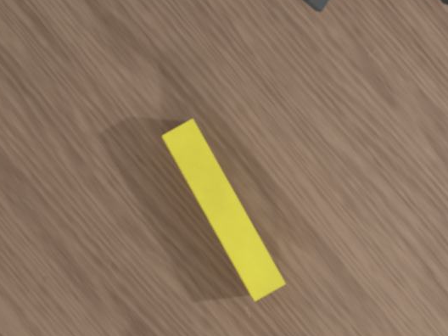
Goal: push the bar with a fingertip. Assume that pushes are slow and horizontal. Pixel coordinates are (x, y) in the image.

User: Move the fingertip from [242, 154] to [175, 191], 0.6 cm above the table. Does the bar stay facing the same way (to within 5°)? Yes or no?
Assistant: No

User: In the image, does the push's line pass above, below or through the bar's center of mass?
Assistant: Above it

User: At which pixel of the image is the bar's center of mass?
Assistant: [222, 208]

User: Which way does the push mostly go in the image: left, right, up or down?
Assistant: left
